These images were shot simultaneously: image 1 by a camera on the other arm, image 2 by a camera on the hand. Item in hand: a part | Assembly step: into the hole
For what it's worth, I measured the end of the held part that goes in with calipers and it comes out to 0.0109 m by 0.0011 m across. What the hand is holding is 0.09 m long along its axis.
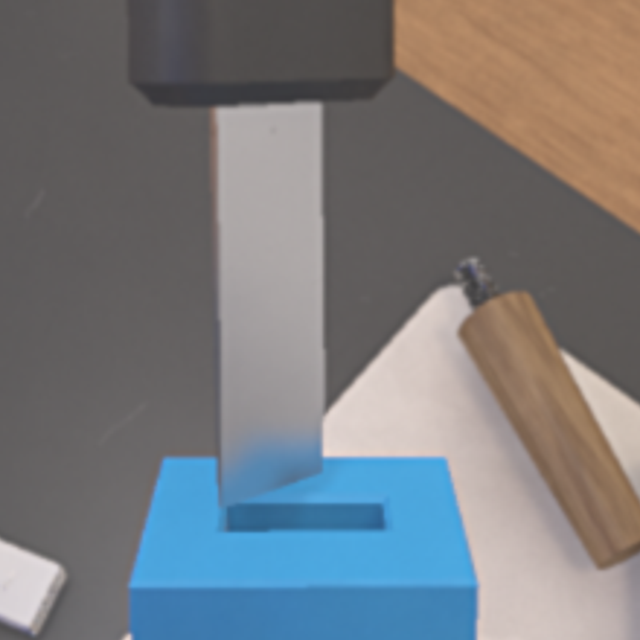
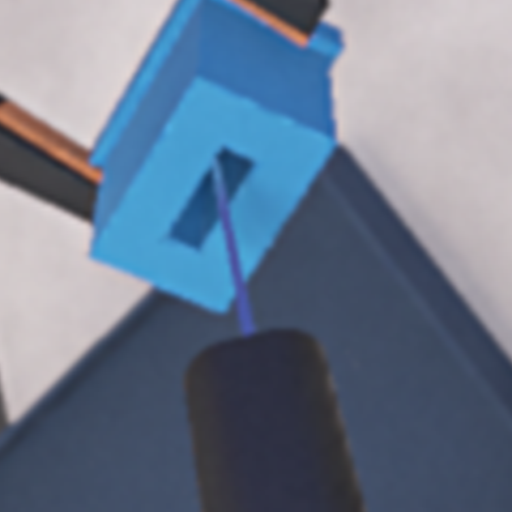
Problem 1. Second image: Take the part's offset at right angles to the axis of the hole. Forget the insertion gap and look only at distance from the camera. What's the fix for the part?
Move it away from the camera.
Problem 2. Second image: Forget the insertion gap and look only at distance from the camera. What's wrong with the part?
Too close to the camera.
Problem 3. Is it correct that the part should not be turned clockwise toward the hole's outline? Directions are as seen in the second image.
No
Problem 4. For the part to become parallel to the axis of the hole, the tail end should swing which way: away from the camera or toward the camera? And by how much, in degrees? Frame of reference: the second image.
Toward, 3°
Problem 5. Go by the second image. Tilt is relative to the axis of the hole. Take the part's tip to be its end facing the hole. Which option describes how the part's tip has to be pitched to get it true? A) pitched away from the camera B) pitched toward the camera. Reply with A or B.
A
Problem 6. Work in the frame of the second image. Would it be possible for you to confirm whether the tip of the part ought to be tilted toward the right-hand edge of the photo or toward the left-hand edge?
It ought to be tilted toward the right-hand edge.
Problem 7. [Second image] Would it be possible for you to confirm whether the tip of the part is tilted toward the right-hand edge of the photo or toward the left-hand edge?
It is tilted toward the left-hand edge.
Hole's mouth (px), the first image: [305, 511]
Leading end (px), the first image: [272, 488]
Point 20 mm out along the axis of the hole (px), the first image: [306, 298]
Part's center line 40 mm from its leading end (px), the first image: [266, 34]
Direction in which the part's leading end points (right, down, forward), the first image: [0.01, 1.00, 0.03]
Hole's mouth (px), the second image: [210, 202]
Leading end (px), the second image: [221, 195]
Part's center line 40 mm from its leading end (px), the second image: [273, 458]
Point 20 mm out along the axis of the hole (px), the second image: [205, 311]
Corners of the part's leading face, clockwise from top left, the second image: [211, 157], [216, 156], [231, 231], [227, 232]
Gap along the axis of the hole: 2.3 mm
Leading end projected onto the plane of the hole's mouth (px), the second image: [222, 184]
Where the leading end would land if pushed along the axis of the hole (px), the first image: [272, 512]
